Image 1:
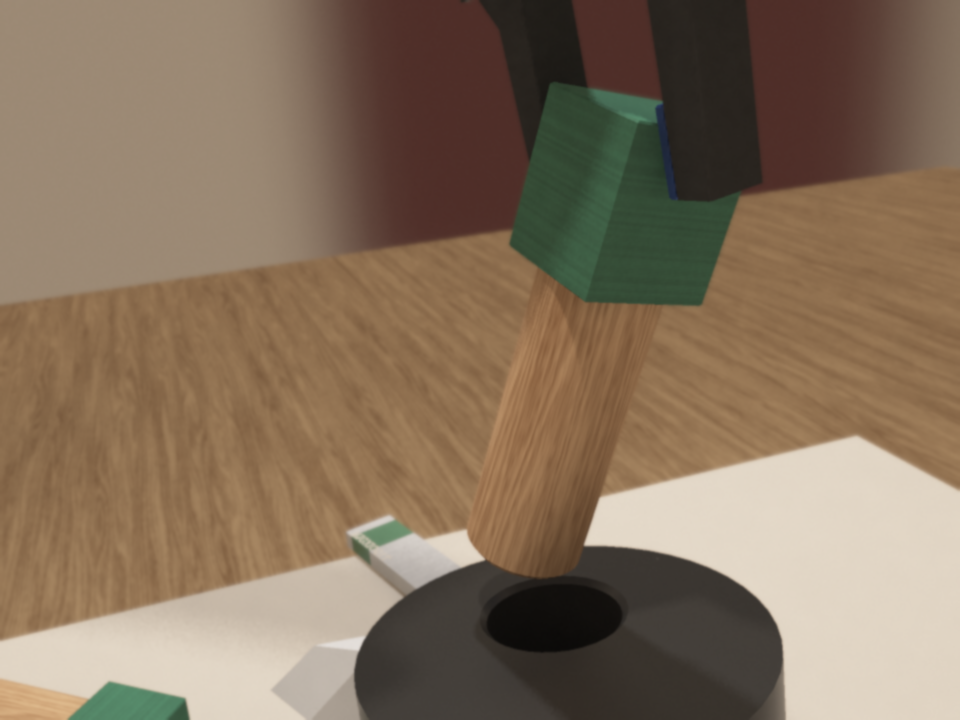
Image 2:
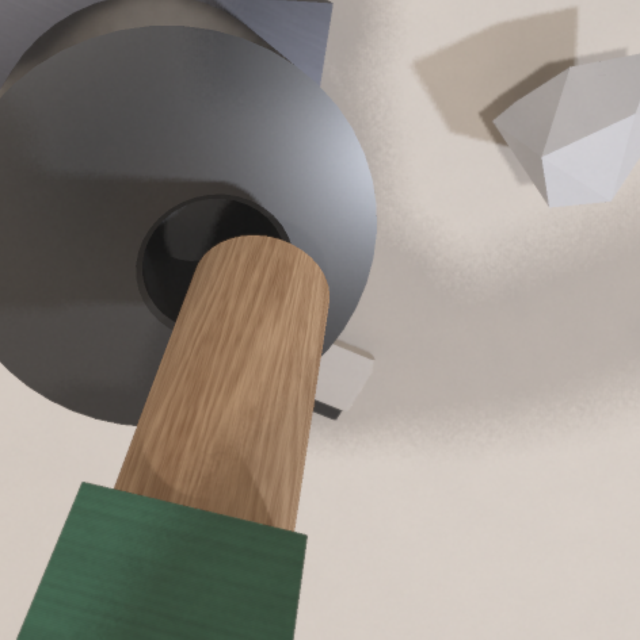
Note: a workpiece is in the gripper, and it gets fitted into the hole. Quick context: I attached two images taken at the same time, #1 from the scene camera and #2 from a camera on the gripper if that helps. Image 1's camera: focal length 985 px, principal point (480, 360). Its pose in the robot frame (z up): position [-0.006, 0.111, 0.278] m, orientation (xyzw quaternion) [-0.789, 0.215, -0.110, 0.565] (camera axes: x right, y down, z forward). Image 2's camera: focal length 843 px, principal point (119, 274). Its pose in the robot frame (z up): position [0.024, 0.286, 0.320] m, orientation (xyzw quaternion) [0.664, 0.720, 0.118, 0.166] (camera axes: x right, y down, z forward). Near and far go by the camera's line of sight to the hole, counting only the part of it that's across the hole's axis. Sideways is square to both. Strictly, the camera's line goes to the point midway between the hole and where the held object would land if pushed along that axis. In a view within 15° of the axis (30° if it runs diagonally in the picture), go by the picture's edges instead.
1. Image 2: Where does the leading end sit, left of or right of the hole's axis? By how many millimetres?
8.7 mm right

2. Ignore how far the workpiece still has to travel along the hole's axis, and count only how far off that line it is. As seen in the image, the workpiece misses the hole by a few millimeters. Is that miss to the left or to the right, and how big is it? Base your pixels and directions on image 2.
To the right, 8.7 mm

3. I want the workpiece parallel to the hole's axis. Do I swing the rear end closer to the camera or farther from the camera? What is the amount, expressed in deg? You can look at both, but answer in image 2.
6° closer
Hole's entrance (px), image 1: (553, 611)
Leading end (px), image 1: (521, 547)
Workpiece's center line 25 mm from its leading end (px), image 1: (546, 465)
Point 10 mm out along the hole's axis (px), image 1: (549, 576)
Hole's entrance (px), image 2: (214, 269)
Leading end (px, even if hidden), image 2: (261, 287)
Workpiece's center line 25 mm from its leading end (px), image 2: (242, 359)
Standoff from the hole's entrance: 16.0 mm
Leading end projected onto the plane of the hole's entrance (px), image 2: (250, 260)
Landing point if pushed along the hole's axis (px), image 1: (527, 602)

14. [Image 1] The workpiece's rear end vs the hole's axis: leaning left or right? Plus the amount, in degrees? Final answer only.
20° right

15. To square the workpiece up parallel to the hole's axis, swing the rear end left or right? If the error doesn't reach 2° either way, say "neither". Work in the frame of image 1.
Left
